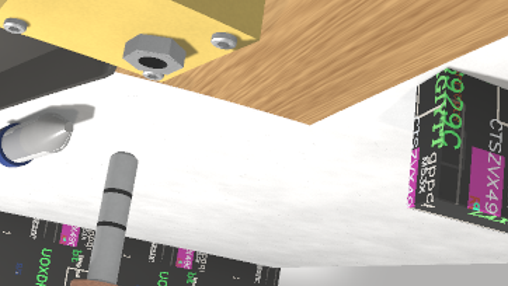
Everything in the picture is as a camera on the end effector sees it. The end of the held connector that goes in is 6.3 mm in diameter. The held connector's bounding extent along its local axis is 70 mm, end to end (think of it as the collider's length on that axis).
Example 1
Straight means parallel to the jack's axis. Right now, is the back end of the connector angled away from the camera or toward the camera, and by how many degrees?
Toward the camera, 8 degrees

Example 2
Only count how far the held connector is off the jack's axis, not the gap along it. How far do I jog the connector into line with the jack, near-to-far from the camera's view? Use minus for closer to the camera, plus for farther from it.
+1.5 mm

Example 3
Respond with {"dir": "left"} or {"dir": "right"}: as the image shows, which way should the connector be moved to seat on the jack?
{"dir": "right"}

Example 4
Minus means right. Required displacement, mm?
-2.2 mm

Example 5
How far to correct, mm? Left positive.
-2.2 mm
